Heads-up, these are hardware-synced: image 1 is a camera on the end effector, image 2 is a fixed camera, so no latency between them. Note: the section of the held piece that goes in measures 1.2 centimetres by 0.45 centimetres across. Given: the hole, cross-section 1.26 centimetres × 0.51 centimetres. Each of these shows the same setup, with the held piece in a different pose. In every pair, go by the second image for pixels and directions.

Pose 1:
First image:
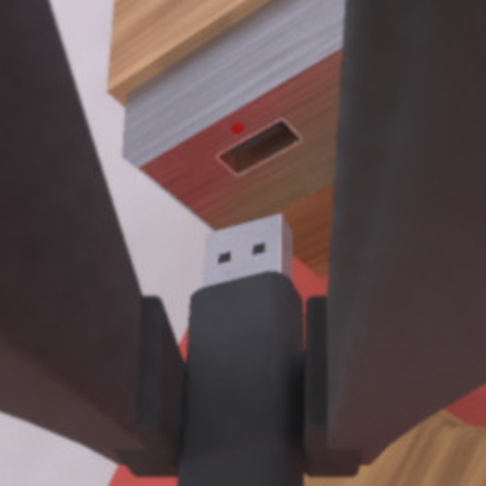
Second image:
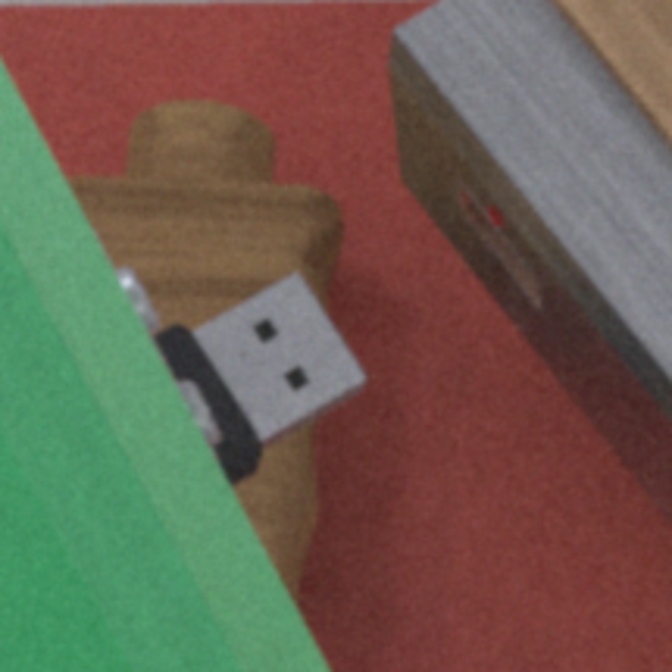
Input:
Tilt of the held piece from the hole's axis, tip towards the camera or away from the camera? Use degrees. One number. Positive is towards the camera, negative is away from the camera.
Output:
-3

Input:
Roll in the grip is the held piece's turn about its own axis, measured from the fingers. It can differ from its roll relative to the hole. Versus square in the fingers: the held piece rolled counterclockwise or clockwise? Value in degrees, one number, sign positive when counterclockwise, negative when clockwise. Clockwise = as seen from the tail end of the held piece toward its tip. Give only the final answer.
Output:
+21

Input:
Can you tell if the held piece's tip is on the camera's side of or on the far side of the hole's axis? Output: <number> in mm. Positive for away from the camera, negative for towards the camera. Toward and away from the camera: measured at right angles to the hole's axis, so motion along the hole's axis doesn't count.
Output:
-3

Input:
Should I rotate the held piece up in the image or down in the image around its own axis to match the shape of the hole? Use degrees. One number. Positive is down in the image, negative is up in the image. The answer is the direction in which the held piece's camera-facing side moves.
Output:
-14

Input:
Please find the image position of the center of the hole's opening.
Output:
[498, 244]

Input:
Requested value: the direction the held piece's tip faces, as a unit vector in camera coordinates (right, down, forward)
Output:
[0.82, -0.49, 0.29]

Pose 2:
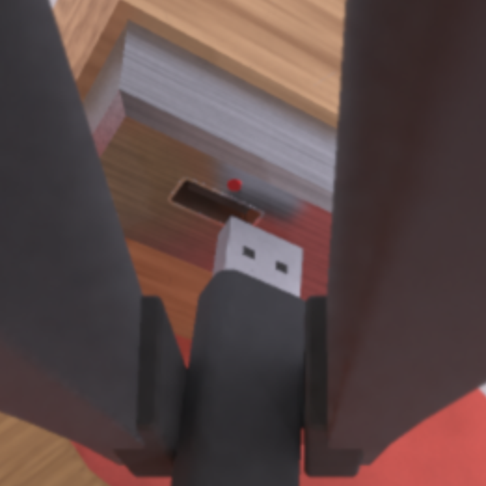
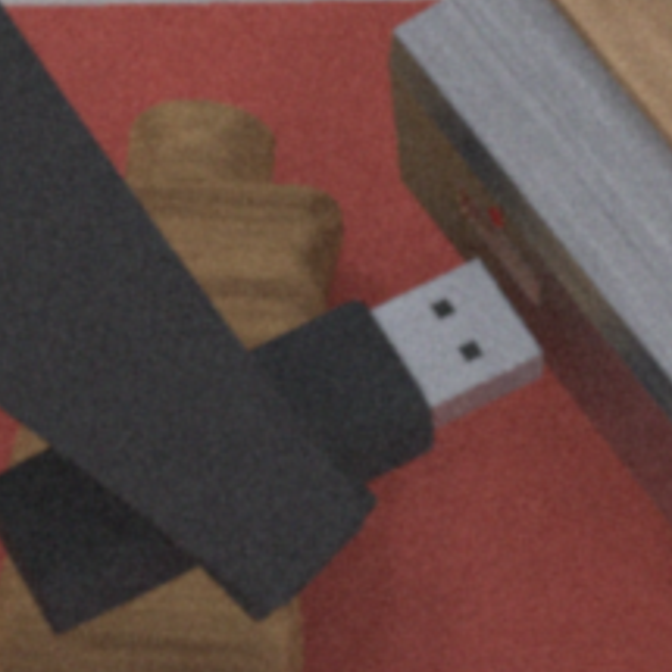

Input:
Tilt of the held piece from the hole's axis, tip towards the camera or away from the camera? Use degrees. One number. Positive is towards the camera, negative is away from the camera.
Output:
0

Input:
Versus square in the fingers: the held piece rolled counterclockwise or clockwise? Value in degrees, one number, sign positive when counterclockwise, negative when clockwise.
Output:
-30

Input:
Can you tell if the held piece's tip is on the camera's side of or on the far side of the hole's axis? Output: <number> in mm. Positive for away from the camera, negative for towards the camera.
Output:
-4

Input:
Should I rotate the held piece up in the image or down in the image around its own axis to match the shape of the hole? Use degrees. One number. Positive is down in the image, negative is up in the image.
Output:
+3

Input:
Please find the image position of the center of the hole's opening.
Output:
[498, 244]

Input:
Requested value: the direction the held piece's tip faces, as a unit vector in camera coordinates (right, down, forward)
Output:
[0.87, -0.43, 0.24]

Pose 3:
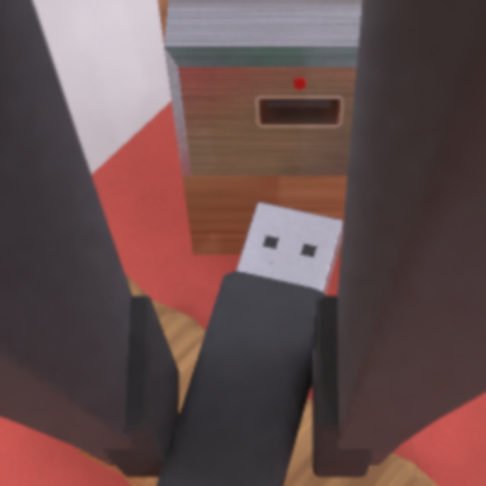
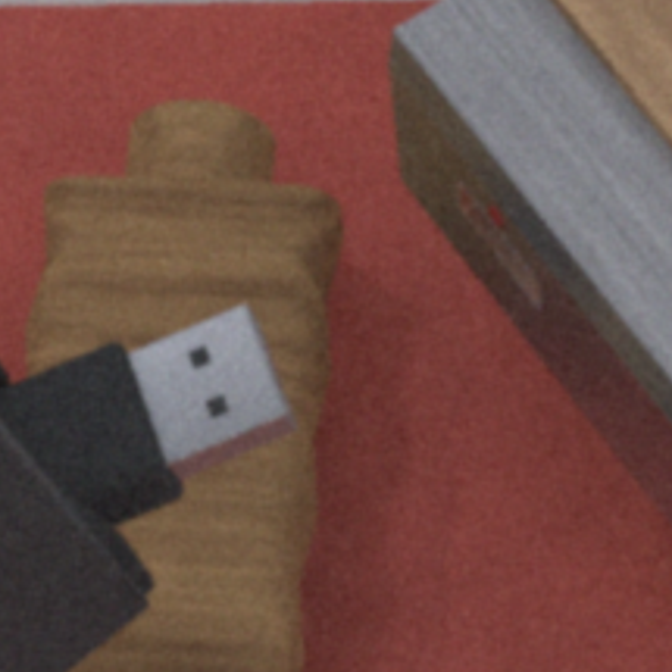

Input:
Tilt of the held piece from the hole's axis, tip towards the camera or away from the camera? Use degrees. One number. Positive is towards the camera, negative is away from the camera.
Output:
+17

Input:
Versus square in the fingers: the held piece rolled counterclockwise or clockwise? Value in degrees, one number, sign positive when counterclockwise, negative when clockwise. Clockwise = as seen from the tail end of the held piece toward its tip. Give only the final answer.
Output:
+2

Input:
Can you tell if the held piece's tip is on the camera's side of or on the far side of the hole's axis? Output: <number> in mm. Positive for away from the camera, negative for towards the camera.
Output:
-3

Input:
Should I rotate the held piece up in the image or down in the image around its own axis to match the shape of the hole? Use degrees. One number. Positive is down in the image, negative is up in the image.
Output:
0

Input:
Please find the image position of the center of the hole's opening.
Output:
[498, 244]

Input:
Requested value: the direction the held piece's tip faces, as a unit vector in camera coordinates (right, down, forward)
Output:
[0.92, -0.39, -0.04]

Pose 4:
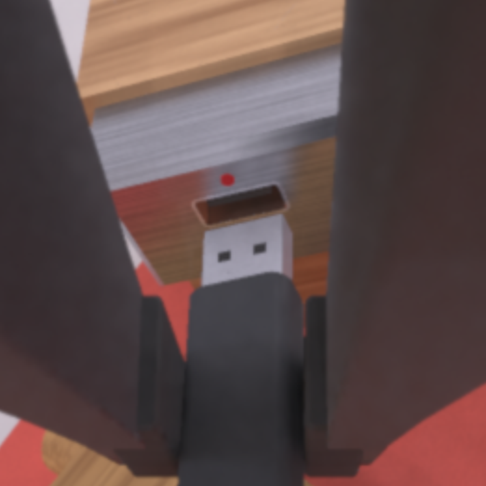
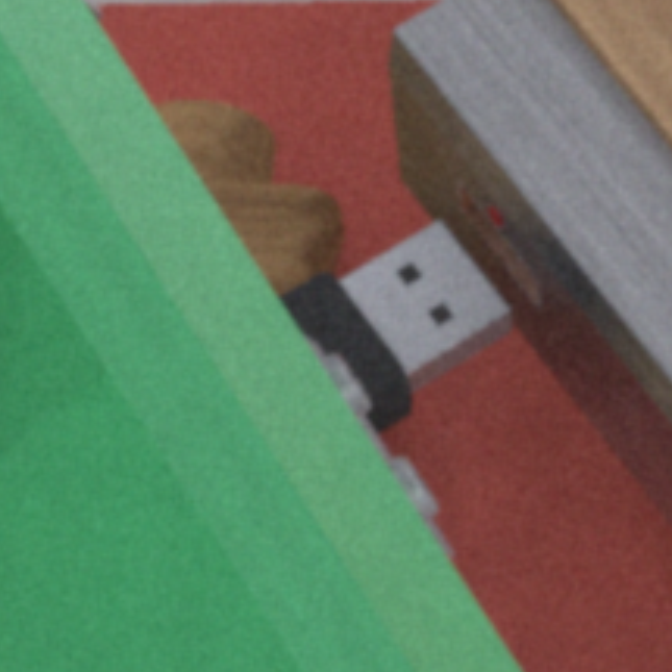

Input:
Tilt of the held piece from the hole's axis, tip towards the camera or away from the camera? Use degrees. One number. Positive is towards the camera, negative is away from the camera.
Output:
0

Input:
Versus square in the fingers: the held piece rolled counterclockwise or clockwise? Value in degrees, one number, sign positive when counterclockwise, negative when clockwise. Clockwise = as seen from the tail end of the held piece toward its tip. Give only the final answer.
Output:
+18

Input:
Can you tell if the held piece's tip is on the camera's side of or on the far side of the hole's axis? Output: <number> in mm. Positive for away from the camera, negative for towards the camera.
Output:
+2

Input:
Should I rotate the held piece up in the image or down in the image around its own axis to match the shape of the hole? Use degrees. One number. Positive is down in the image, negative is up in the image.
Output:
+1

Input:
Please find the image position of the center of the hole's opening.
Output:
[498, 244]

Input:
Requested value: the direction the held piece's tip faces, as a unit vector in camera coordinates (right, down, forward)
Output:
[0.82, -0.52, 0.24]

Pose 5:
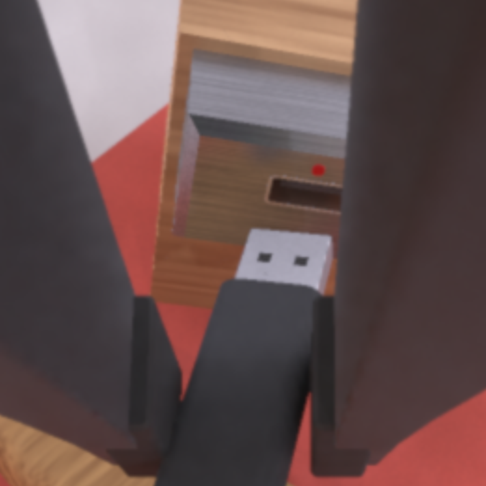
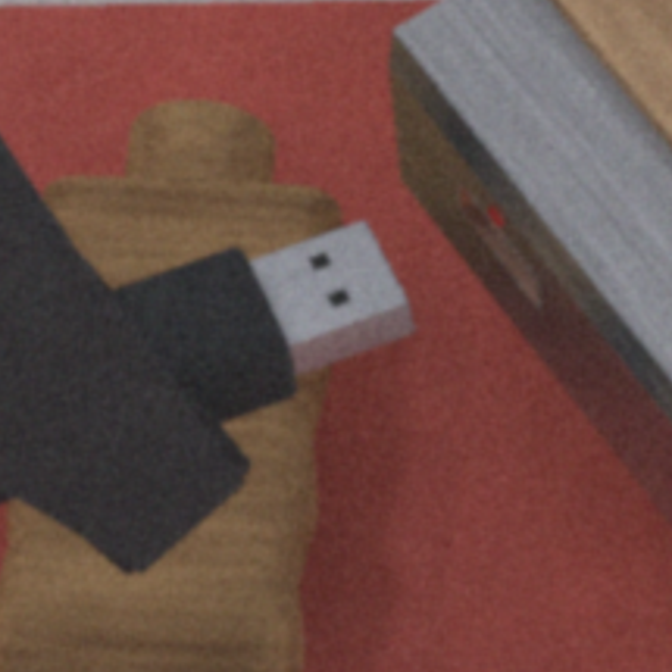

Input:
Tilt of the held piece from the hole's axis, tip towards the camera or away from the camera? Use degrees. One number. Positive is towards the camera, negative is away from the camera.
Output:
+5

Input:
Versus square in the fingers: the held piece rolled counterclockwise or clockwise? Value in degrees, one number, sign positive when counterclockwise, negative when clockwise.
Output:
+4

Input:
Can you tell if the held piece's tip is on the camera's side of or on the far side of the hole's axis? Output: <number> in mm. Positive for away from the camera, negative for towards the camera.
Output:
+1

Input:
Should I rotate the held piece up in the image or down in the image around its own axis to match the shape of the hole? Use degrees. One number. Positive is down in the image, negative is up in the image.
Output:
+16

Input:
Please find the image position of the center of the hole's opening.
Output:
[498, 244]

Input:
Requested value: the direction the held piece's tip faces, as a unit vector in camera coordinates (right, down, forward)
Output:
[0.92, -0.34, 0.17]

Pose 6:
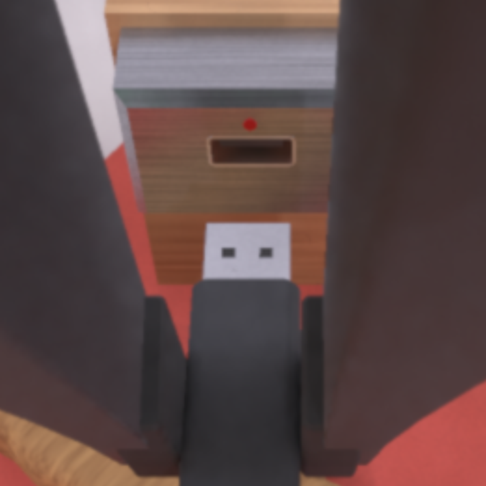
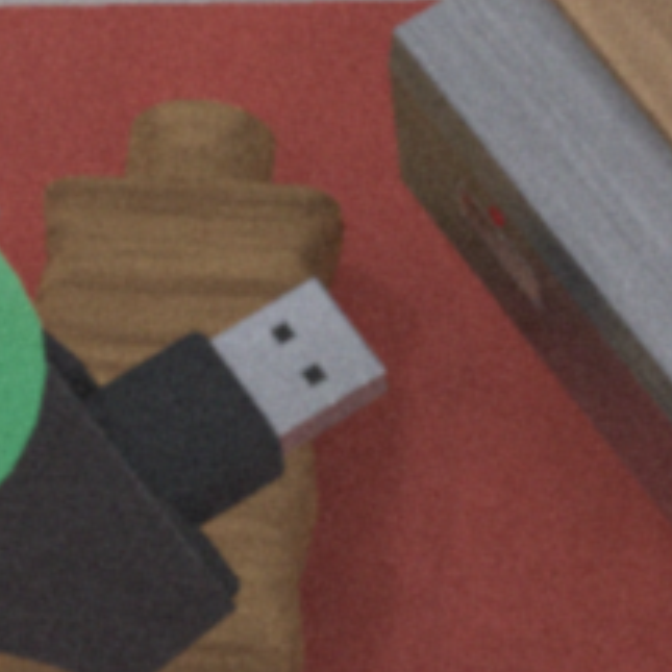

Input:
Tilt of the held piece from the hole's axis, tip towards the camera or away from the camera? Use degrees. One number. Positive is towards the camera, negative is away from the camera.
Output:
0

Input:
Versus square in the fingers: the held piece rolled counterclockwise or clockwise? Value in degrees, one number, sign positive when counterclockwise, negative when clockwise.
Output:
0

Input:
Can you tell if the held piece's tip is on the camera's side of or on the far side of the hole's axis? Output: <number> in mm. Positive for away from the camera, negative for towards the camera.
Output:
0

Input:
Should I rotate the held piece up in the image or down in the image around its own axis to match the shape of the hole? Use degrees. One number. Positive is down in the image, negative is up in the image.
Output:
0

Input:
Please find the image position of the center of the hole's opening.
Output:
[498, 244]

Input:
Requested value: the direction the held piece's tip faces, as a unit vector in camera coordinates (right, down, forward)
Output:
[0.82, -0.51, 0.24]
